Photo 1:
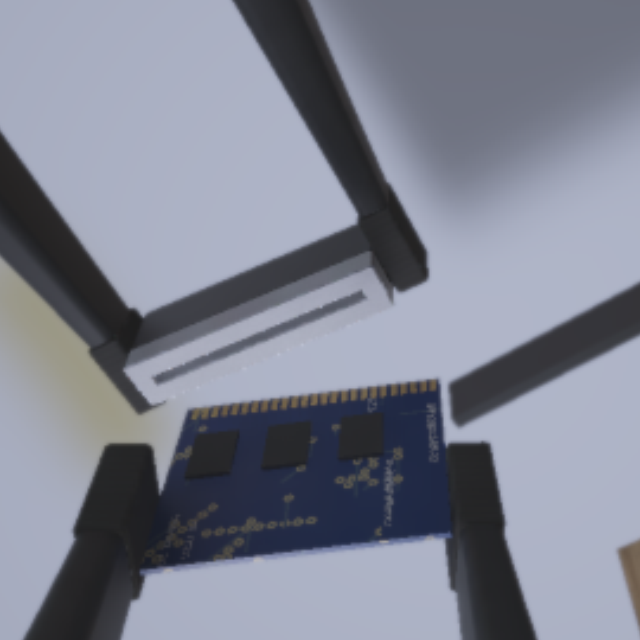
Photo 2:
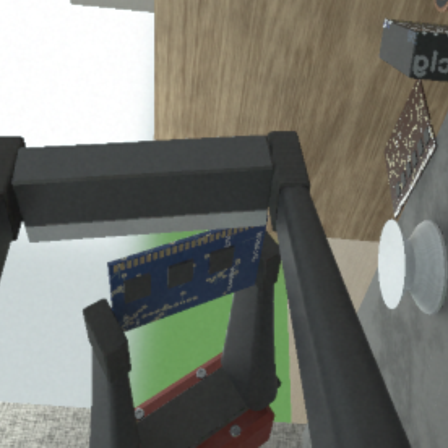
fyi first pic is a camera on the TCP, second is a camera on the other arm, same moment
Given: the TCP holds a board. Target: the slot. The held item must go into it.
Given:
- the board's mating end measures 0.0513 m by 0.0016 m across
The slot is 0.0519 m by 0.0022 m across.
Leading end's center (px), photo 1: [314, 395]
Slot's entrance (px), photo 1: [257, 338]
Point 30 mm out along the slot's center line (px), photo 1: [241, 425]
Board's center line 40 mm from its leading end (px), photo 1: [296, 547]
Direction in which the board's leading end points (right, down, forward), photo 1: [-0.07, -0.55, 0.83]
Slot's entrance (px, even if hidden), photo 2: [150, 216]
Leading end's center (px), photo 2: [191, 237]
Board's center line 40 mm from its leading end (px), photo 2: [187, 305]
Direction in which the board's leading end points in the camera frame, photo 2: [0.09, -0.77, -0.63]
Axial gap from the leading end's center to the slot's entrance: 20.5 mm
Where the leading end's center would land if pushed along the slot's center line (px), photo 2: [192, 195]
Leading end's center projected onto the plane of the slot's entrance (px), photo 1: [318, 339]

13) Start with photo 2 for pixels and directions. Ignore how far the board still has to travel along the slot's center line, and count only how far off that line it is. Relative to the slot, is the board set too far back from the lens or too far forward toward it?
Too far back from the lens, 6.4 mm.

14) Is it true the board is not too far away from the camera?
No

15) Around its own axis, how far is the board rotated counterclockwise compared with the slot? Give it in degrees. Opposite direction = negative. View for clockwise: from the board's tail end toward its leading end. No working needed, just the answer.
-17

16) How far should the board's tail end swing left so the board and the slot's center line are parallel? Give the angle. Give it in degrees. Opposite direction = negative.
-2

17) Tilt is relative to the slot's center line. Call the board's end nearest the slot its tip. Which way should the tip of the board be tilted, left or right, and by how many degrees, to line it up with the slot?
Left, 2 degrees

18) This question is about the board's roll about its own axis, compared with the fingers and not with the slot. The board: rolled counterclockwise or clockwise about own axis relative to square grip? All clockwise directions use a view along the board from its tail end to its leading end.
Counterclockwise
